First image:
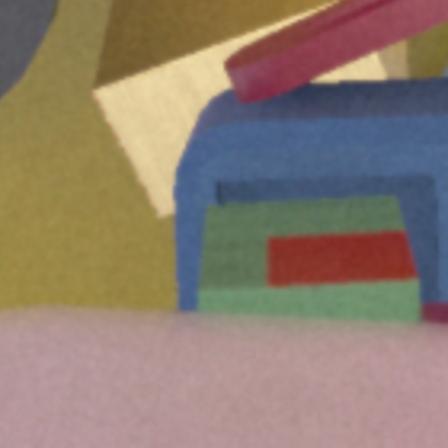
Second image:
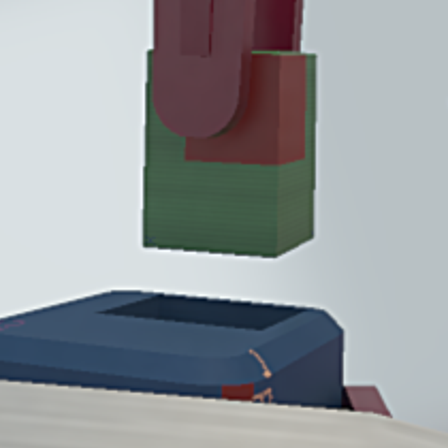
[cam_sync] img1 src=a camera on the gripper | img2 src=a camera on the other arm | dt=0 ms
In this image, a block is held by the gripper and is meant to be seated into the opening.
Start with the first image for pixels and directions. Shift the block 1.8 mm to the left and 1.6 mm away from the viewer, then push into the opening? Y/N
No. That move goes the wrong way. Swing the block's tail end 4 deg to the left, pivoting on its leading end. Move the block 1.8 mm to the right and 1.6 mm away from the viewer. Then push it straight in.
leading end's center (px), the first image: (305,294)
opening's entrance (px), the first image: (329,288)
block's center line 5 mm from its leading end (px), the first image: (307,317)
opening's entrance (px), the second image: (206,311)
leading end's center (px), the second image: (230,243)
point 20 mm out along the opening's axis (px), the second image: (215,119)
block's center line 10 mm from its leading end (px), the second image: (232,148)
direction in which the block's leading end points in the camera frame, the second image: [-0.02, 1.00, -0.07]
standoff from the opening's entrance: 7.0 mm
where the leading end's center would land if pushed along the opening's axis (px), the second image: (227,311)
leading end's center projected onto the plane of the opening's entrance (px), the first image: (309,265)
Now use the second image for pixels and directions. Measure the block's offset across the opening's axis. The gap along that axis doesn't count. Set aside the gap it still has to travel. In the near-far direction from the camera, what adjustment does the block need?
Move it nearer the camera.
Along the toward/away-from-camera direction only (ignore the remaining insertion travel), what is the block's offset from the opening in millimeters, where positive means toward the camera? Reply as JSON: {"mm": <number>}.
{"mm": -0.9}
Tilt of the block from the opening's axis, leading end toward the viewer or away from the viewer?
away
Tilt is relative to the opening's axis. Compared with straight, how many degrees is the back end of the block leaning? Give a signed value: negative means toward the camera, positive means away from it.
-4°
